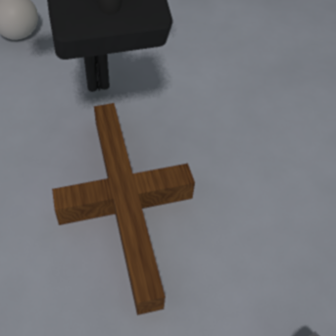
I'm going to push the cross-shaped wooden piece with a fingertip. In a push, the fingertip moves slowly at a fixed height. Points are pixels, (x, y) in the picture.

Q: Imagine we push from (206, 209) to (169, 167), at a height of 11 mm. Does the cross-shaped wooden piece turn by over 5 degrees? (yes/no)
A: yes
